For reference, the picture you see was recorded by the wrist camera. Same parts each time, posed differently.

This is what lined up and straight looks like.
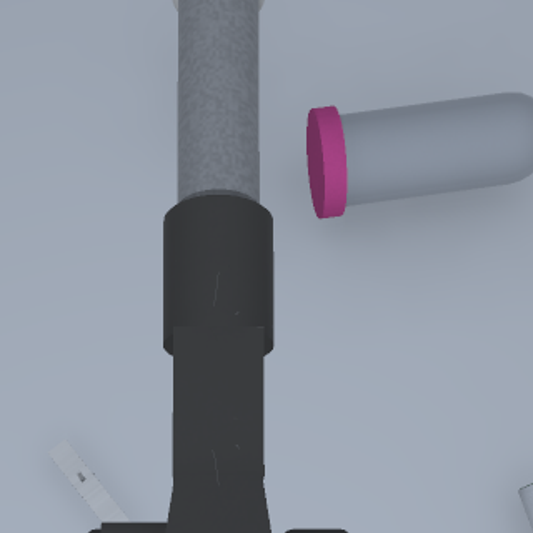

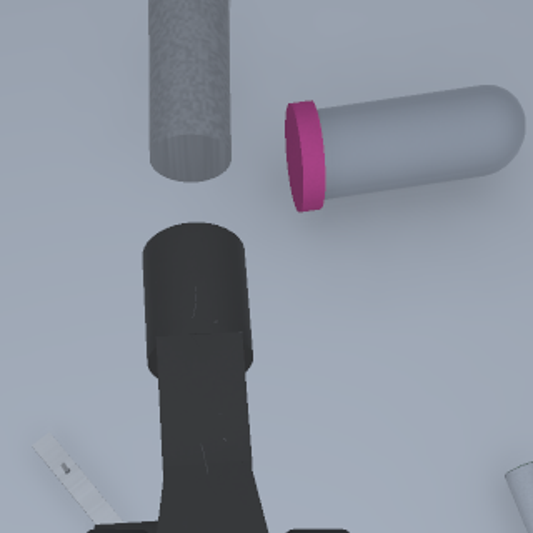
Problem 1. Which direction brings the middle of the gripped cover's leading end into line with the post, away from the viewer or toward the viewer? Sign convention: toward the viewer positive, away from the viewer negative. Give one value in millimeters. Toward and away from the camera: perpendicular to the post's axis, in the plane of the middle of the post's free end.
12.2
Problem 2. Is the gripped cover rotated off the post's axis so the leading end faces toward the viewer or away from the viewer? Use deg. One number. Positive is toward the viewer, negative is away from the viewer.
-8
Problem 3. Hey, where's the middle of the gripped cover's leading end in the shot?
(193, 254)
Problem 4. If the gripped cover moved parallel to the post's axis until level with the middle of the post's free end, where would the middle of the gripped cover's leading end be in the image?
(192, 198)

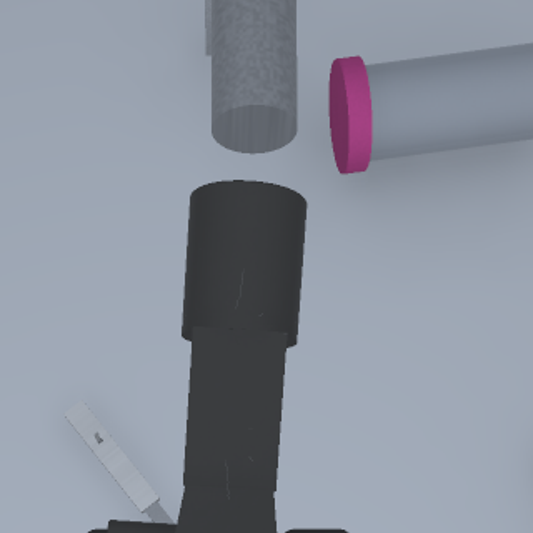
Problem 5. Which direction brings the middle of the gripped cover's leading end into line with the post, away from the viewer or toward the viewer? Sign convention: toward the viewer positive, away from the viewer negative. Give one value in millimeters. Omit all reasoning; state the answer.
-2.3
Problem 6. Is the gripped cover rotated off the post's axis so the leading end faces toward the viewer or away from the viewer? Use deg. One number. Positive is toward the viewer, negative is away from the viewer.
10
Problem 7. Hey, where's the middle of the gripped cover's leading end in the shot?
(248, 199)
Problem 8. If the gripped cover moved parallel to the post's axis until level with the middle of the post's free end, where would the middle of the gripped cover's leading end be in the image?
(248, 122)

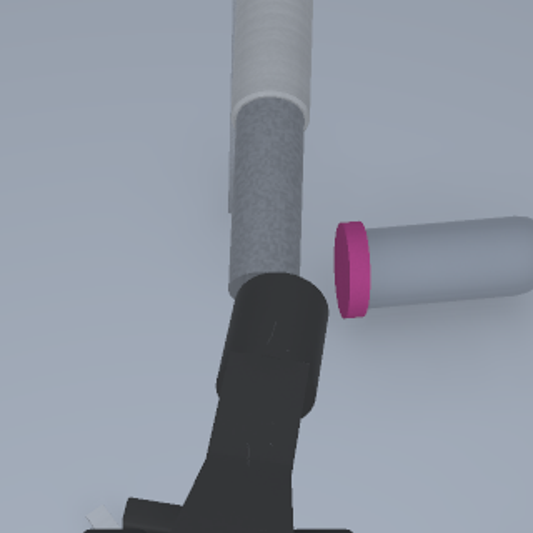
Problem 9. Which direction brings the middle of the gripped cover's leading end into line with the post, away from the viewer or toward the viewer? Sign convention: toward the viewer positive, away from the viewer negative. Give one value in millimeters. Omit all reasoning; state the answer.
0.2
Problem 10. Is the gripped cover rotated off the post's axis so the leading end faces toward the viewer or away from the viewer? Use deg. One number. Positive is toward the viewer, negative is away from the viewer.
-19
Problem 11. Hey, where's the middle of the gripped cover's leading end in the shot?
(281, 309)
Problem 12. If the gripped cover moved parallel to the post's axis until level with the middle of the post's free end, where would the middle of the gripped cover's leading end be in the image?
(282, 291)

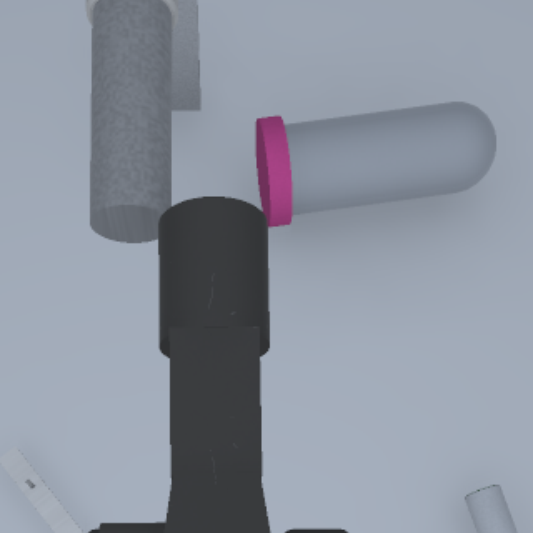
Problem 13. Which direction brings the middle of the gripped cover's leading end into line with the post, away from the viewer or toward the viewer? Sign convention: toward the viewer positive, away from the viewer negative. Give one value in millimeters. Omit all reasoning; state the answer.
-1.8
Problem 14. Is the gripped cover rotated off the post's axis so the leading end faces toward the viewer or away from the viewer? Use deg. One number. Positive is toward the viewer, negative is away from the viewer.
-1
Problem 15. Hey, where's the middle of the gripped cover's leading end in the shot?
(213, 223)
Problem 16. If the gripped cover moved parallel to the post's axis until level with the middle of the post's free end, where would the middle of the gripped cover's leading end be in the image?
(213, 221)

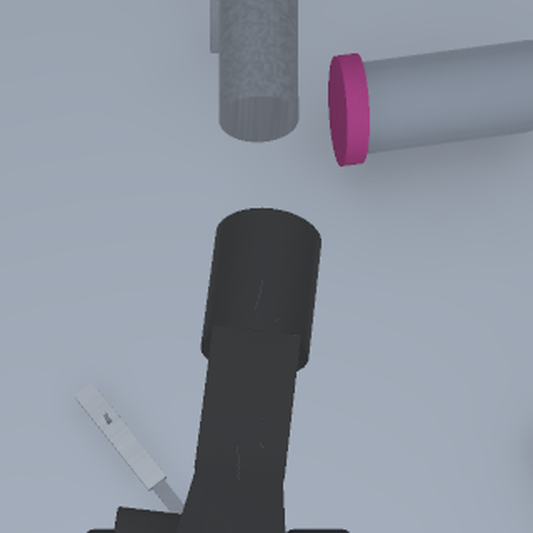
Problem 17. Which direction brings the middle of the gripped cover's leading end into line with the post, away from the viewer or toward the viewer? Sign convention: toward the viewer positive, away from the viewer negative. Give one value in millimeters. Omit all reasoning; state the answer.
1.9
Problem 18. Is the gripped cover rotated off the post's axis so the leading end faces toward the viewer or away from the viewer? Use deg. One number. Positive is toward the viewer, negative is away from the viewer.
-5
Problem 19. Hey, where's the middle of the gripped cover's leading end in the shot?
(268, 237)
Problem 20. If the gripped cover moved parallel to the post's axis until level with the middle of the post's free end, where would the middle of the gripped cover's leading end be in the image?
(268, 126)

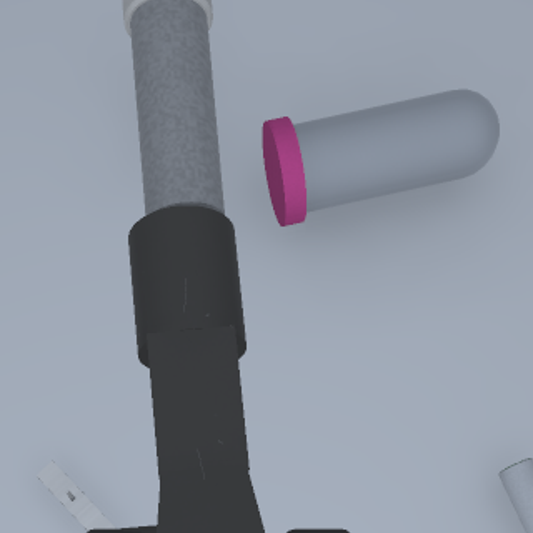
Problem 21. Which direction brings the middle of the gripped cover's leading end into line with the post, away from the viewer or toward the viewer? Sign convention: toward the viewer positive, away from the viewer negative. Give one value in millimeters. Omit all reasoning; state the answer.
-1.5
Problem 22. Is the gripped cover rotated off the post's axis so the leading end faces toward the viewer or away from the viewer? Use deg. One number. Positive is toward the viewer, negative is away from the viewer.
-3
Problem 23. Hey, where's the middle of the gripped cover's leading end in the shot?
(181, 234)
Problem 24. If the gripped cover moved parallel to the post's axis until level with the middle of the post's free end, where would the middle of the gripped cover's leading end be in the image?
(180, 218)

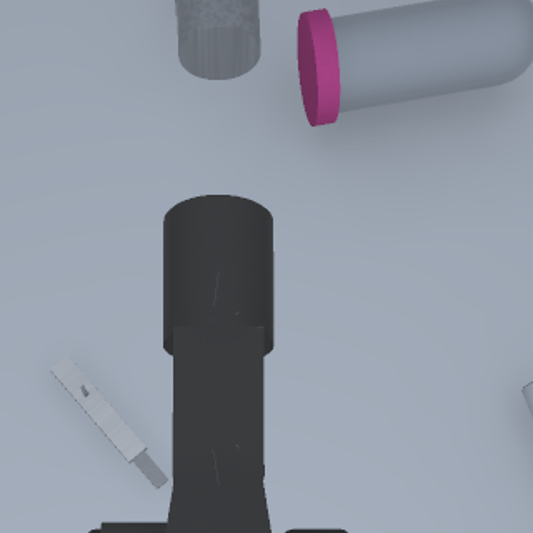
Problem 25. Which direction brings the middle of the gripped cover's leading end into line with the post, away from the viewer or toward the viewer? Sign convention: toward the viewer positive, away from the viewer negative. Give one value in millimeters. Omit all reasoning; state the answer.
2.5
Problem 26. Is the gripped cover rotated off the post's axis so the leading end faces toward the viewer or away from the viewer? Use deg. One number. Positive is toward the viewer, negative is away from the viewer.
0
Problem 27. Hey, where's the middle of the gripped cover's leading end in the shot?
(218, 221)
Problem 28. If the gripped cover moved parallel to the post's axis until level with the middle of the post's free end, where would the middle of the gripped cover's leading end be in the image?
(212, 64)
